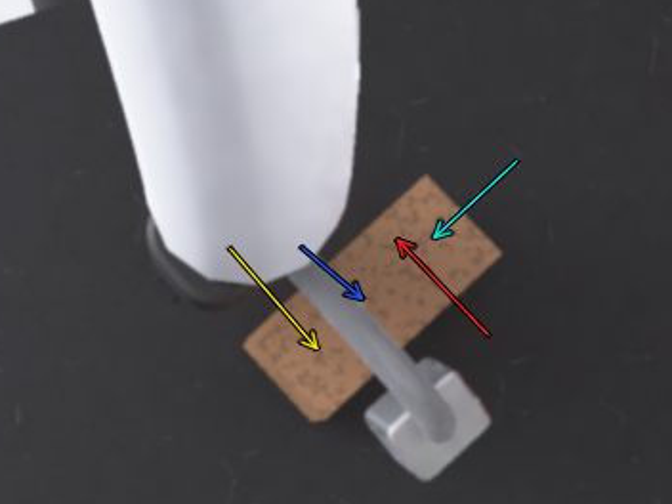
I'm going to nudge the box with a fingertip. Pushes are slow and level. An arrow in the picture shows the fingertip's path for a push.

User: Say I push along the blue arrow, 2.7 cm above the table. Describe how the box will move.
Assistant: It slides along with almost no turn.
